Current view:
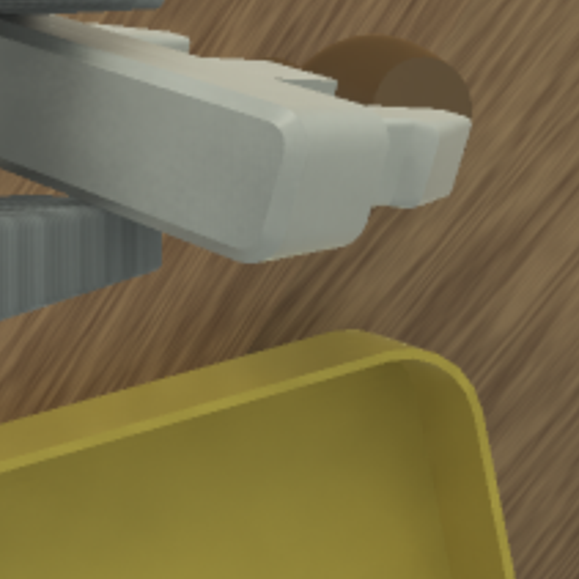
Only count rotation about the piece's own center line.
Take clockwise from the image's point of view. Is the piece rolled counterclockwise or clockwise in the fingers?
clockwise

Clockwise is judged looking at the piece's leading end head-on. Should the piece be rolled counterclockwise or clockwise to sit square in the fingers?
clockwise

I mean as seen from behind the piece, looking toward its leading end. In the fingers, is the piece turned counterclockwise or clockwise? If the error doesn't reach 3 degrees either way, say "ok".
clockwise
